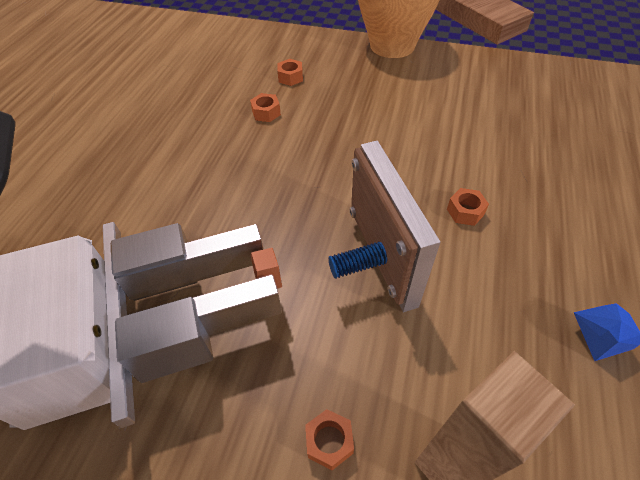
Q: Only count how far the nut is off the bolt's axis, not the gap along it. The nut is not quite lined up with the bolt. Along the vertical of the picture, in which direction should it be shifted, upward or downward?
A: Downward

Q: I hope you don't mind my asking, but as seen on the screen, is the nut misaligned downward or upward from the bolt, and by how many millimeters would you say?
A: Upward, 7.3 mm

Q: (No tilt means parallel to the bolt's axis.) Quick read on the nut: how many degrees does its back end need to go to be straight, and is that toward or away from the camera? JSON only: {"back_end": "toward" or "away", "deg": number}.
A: {"back_end": "away", "deg": 3}

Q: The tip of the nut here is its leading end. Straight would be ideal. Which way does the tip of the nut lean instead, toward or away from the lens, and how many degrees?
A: Away from the lens, 3°
